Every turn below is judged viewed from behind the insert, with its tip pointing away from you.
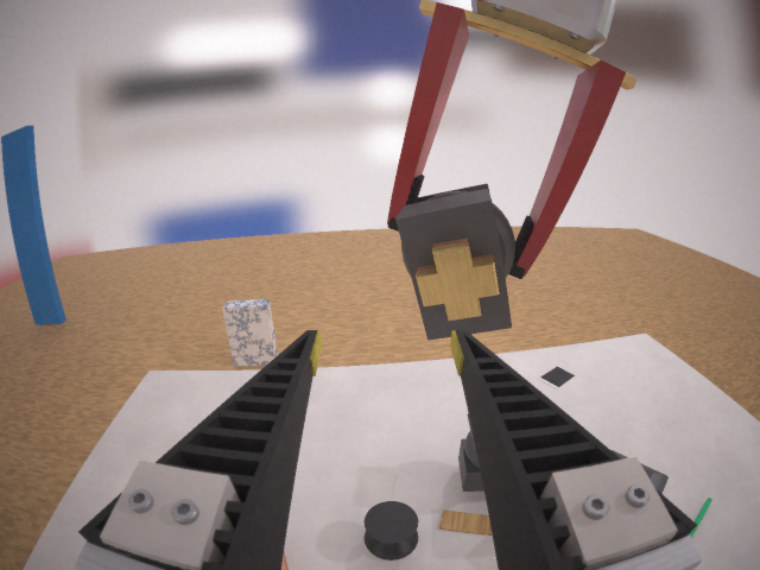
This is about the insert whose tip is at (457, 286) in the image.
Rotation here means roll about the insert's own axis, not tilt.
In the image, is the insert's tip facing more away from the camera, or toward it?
toward

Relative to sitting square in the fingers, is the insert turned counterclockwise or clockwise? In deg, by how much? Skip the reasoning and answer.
32 degrees clockwise

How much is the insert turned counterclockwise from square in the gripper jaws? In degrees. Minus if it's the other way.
-32
